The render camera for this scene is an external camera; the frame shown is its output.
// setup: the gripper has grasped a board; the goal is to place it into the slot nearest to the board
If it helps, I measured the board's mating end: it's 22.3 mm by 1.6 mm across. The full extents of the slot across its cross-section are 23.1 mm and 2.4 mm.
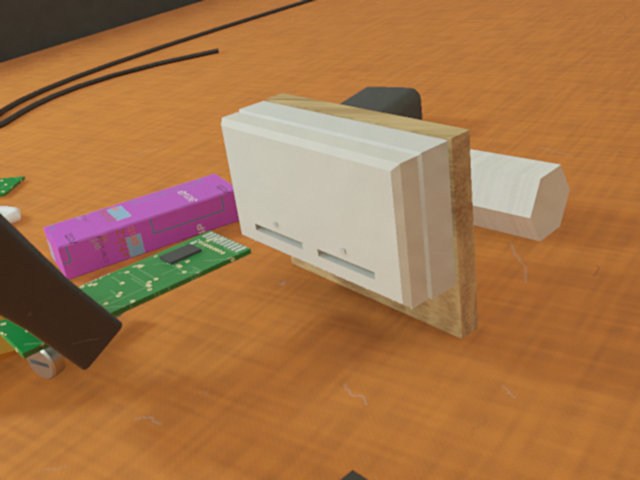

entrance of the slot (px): [278, 236]
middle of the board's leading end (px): [230, 241]
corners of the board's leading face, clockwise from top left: [210, 230], [251, 248], [252, 253], [211, 235]
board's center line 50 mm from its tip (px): [74, 310]
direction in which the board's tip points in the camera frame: [0.76, -0.37, 0.54]
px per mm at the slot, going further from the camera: 1.7
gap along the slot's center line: 0.011 m
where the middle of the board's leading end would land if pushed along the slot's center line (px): [260, 227]
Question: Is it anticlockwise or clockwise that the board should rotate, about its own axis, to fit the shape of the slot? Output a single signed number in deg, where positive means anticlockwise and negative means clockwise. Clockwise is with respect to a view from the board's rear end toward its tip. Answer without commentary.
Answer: -2
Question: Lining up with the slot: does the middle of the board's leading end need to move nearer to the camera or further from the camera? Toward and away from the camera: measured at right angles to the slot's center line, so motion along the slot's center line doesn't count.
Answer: nearer
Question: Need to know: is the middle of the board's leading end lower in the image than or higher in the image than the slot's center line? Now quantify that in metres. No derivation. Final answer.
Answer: higher, 0.005 m
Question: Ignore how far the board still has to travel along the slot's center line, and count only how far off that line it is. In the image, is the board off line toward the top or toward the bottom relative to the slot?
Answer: Toward the top
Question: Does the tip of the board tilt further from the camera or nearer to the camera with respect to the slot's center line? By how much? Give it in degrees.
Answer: nearer, 1 degree
